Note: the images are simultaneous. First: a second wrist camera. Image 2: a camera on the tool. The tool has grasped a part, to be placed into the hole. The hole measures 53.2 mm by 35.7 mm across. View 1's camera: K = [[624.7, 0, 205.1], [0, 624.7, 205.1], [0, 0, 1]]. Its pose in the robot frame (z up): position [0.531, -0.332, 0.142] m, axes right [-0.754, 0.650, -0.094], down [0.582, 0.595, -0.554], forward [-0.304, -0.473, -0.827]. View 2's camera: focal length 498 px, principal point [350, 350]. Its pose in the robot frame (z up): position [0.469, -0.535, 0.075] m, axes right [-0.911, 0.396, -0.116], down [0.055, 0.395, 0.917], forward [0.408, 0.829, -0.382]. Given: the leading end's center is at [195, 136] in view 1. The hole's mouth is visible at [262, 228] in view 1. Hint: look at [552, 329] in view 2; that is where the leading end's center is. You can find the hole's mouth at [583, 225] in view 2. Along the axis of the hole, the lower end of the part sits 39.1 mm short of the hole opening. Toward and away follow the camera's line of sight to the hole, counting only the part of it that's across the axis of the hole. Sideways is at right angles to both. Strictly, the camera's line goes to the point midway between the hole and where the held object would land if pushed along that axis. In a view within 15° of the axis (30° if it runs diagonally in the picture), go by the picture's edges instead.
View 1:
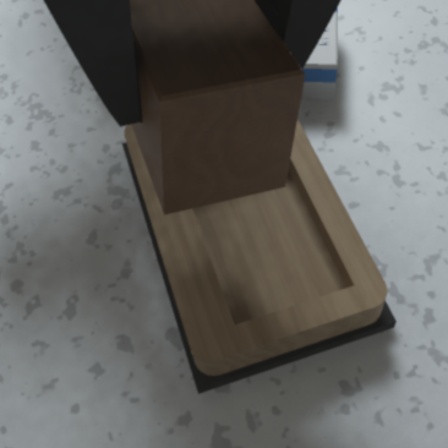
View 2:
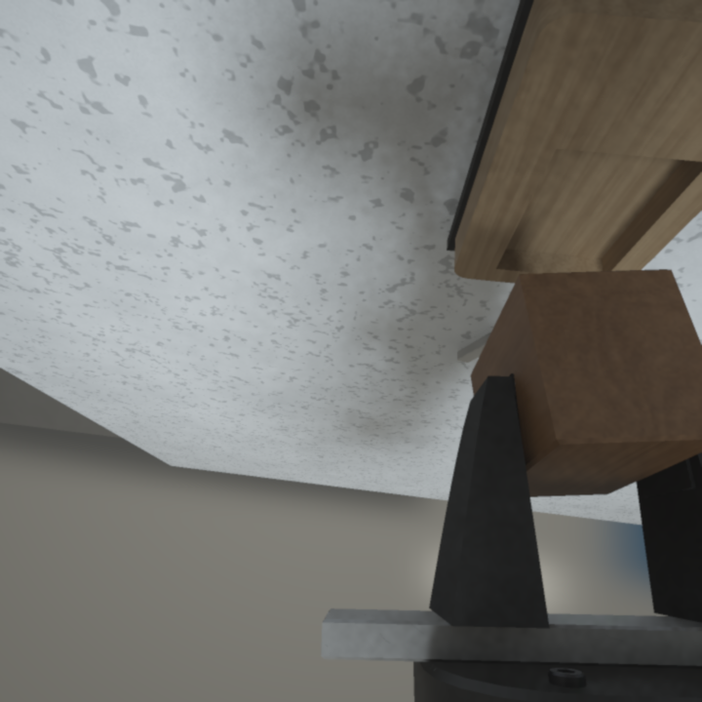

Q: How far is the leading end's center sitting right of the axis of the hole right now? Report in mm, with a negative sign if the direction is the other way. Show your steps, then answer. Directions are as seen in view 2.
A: Leading end at [552, 329], hole at [583, 225]
Gap along the axis ≈ 39.1 mm
Pushed straight in, it lands at [546, 198]
Its miss has a component of 35.5 px left
Scale that way ≈ 3.97 px/mm
Offset = 35.5 / 3.97 = 8.9 mm
So: -8.9

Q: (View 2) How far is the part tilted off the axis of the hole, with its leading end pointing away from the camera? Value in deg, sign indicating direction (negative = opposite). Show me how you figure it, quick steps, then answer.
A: If it were straight, the part would be seen about 64° from end-on
It's seen about 63° from end-on
Its tail end leans 64 - 63 = 1° towards the camera, so its leading end points away from the camera
So: 1

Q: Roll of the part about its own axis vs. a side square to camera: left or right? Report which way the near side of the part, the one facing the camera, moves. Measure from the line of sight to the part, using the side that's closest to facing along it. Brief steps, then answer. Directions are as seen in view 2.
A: Across its leading end, its midline runs from [492, 331] to [612, 327]
Square to the camera, that would run from [492, 343] to [618, 314]
So it's rolled about 25° right
So: Right

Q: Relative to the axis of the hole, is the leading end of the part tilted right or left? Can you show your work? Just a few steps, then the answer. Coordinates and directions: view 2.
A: Leading end at [552, 329]
30 mm back along its center line: [583, 452]
If it were straight, that would be at [557, 454]
The difference has a component of 25.6 px right
At about 5.11 px/mm, that's 25.6 / 5.11 = 5.0 mm
Its tail end leans asin(5.0 / 30) = 10° that way, so its leading end points left
So: Left

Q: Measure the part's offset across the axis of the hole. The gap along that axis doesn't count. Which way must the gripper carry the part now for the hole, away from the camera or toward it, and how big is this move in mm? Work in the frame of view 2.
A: Away from the camera, 14.3 mm.

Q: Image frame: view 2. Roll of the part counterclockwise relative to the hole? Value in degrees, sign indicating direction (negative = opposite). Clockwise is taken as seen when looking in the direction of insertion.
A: 1

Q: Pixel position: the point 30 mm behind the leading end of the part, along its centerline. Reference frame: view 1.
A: [197, 36]

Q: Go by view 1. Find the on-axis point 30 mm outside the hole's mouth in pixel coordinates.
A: [260, 169]

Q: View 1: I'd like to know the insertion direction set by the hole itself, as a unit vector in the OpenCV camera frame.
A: [0.09, 0.55, 0.83]

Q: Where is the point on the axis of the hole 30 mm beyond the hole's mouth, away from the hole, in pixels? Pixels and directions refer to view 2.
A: [591, 319]

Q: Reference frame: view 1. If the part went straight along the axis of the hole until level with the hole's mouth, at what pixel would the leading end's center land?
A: [209, 217]
